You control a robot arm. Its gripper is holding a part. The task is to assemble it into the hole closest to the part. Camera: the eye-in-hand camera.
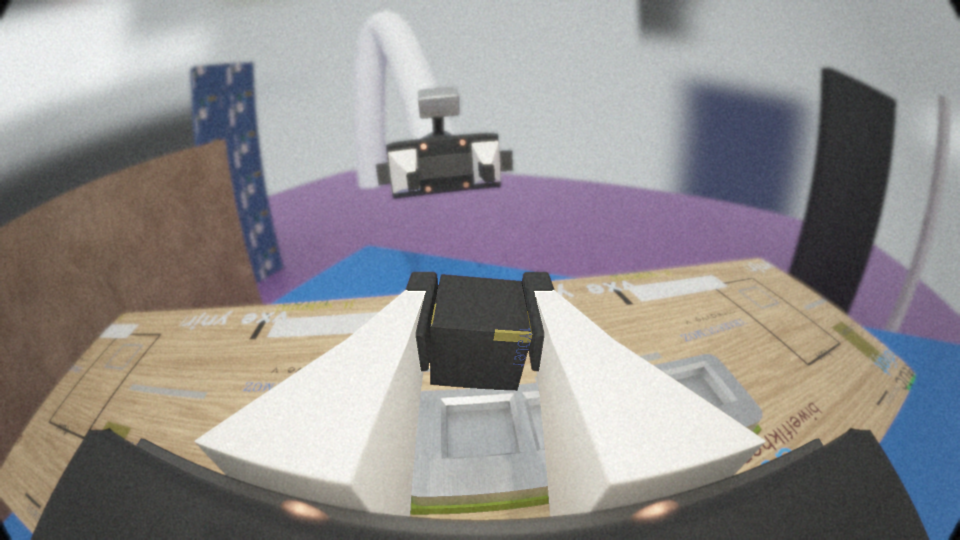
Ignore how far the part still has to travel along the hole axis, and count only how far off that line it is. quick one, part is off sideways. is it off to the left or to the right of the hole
to the left
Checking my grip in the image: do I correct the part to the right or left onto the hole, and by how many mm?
Right, 1.3 mm
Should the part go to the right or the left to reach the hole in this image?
The right
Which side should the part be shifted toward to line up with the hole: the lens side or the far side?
the far side
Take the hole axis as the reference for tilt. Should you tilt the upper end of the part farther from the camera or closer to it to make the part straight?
farther
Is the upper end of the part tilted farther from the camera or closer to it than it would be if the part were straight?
closer
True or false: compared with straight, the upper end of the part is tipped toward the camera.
True
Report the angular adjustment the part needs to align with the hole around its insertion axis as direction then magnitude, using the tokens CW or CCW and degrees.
CCW 5
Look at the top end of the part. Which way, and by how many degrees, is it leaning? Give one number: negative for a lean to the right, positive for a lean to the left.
-6°
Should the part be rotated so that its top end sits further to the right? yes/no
no
